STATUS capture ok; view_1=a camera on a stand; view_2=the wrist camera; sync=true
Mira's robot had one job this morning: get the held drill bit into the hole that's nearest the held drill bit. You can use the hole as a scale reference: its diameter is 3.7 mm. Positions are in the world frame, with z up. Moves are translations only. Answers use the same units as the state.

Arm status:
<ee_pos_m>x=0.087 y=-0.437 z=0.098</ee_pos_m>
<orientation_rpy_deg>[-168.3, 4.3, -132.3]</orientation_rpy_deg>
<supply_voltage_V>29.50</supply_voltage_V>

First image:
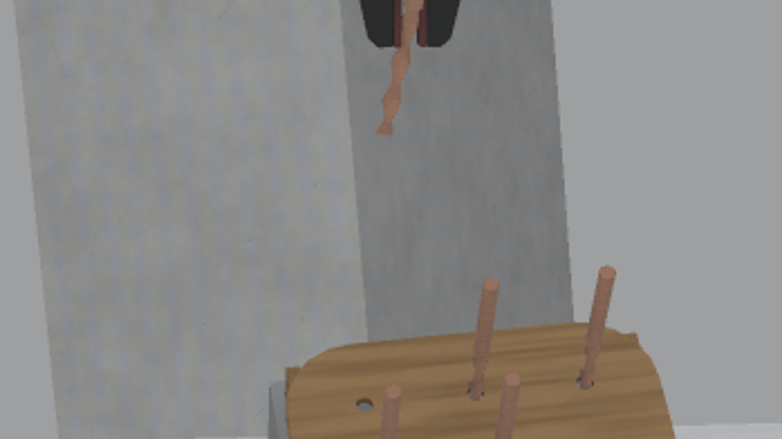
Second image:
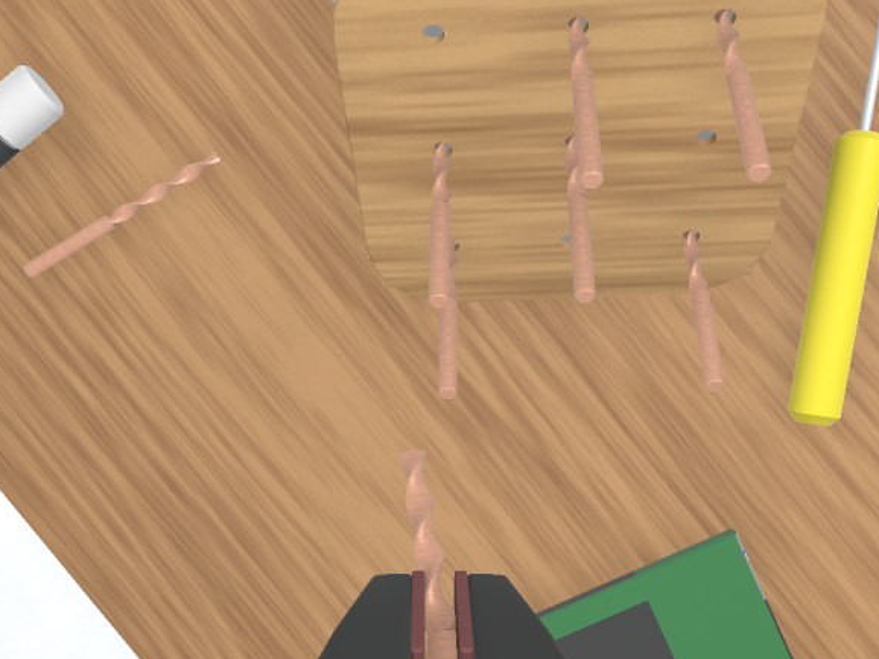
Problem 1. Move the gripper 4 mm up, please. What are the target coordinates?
x=0.087 y=-0.437 z=0.102
